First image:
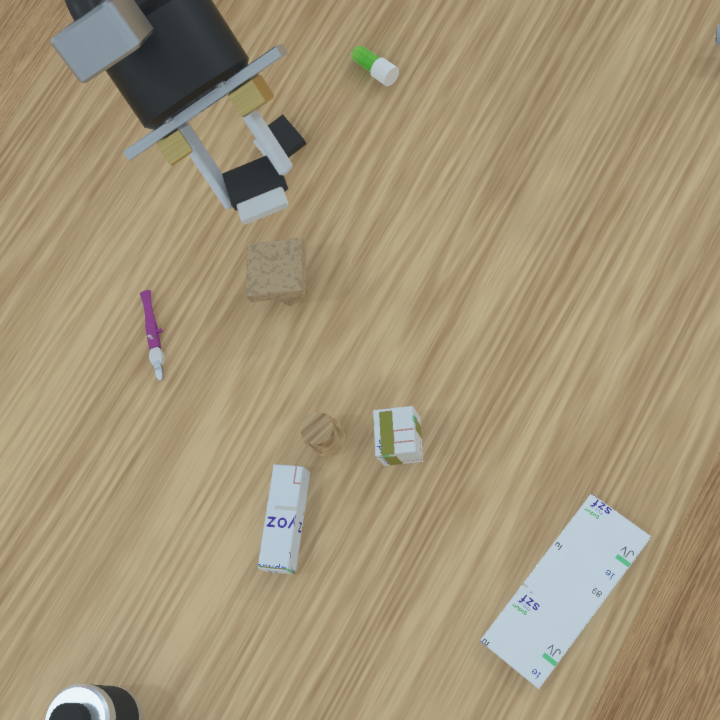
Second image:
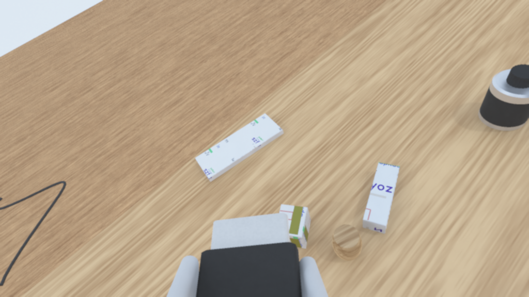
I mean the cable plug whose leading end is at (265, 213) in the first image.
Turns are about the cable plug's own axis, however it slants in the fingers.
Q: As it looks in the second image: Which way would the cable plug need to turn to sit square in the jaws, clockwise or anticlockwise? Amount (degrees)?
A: 16.5° clockwise
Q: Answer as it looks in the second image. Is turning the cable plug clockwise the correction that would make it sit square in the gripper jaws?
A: Yes
